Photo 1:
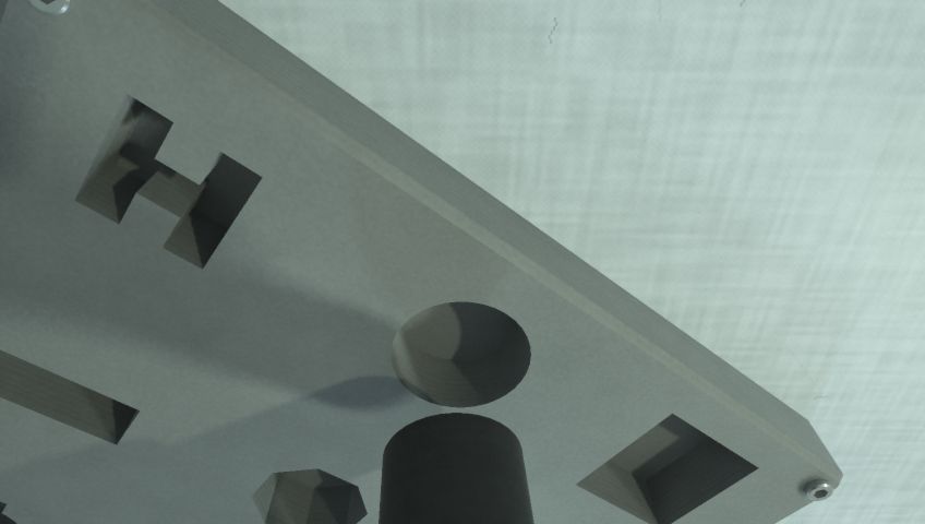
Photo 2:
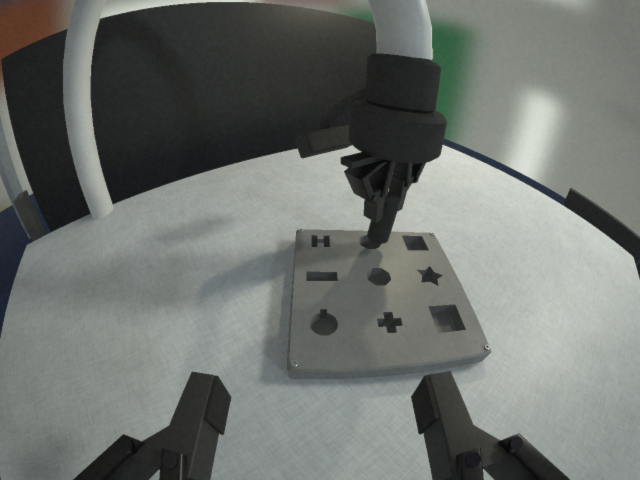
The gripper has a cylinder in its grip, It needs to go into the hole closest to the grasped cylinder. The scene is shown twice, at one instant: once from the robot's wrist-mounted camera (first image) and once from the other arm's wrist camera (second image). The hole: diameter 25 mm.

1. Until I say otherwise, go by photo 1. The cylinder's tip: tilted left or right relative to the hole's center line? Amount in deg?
2 degrees left
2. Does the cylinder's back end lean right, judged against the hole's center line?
Yes
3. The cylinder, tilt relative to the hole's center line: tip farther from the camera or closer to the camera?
Closer
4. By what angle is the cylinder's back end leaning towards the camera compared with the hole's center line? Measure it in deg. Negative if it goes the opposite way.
-2
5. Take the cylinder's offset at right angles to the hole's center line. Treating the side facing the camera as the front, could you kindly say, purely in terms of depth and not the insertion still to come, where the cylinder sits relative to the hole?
Behind it
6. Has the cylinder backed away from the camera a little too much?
Yes
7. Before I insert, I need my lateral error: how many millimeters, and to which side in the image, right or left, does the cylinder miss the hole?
1.5 mm, left
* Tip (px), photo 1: (452, 459)
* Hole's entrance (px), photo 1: (461, 358)
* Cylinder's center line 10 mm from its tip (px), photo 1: (455, 514)
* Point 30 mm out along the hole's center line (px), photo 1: (463, 508)
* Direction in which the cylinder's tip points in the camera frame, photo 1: [-0.05, -0.58, 0.81]
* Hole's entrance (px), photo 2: (369, 241)
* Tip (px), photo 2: (377, 236)
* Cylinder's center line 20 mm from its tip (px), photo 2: (382, 221)
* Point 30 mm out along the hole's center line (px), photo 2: (374, 219)
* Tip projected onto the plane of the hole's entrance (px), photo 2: (375, 247)
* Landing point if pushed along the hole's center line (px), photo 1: (452, 397)
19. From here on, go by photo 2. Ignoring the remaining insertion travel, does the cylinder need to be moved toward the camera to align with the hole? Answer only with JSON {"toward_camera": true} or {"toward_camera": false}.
{"toward_camera": false}
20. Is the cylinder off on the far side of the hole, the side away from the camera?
No
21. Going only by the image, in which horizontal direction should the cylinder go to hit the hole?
Leftward
